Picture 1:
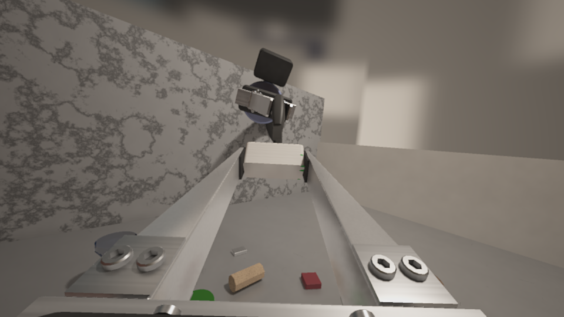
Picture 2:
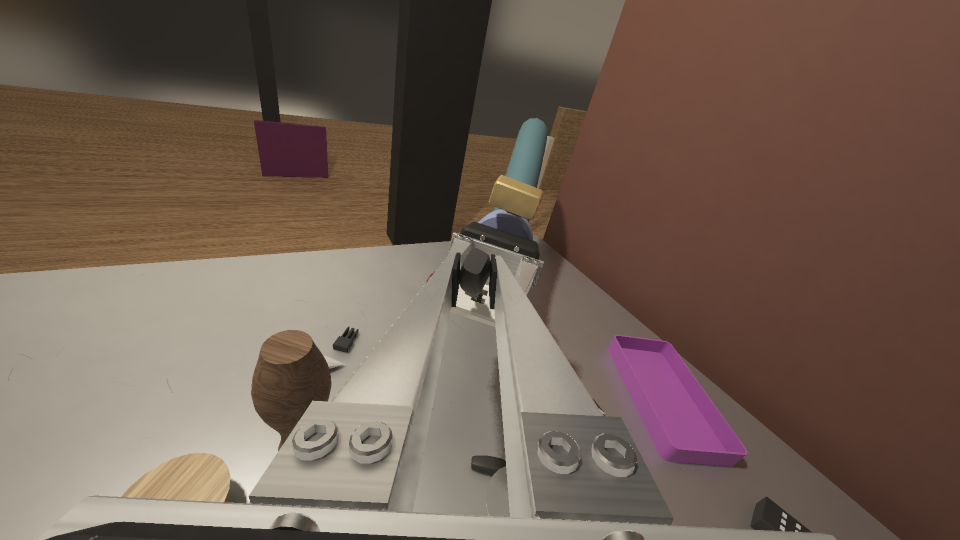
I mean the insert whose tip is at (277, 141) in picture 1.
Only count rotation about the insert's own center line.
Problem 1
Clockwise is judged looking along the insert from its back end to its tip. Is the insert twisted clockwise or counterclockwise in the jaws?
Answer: clockwise
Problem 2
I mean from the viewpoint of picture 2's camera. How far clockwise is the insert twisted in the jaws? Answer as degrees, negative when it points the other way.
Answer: +23
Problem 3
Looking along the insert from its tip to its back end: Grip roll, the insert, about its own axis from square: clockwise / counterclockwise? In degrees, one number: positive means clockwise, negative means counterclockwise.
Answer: -23
